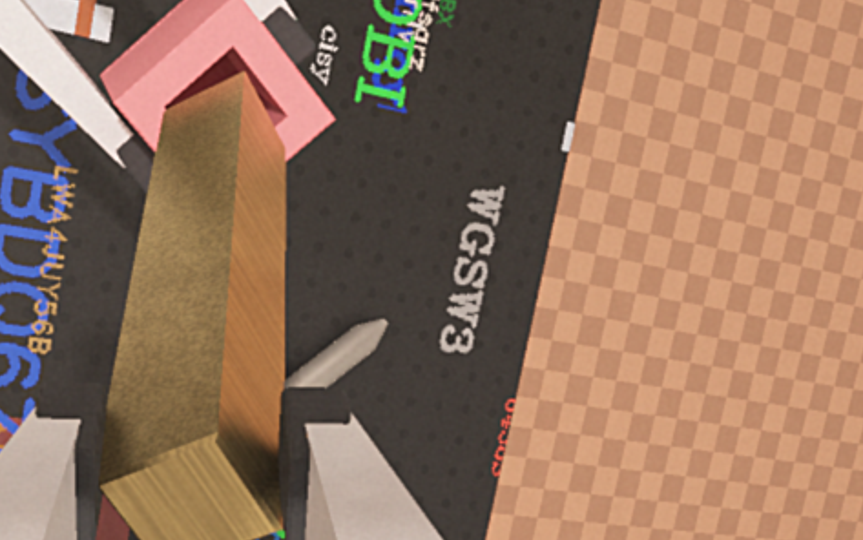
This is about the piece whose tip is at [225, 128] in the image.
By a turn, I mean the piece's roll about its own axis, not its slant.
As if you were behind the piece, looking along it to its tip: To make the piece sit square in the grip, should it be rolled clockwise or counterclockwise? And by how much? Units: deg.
clockwise, 30°
